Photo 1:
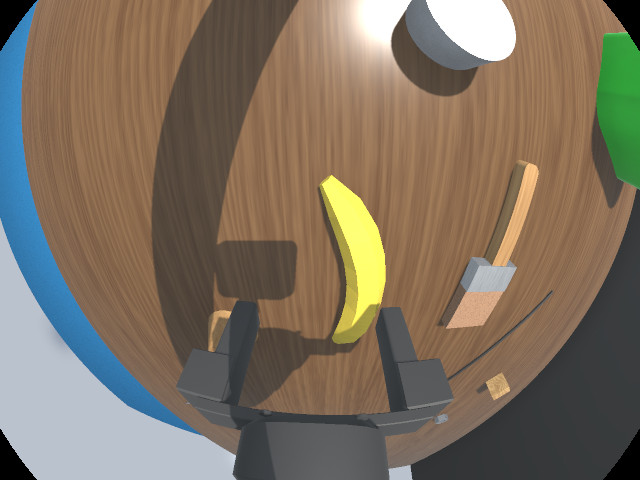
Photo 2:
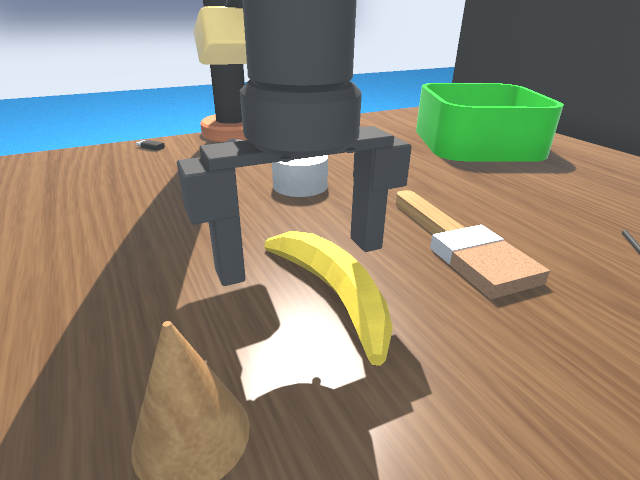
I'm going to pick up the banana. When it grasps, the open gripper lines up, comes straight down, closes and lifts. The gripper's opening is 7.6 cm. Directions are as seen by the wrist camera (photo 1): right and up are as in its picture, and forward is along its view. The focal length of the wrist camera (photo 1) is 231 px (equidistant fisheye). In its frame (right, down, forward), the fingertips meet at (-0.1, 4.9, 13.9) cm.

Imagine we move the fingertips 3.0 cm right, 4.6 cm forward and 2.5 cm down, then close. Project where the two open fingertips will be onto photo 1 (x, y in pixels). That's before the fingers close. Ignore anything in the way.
(309, 325) and (396, 325)

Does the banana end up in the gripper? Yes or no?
Yes
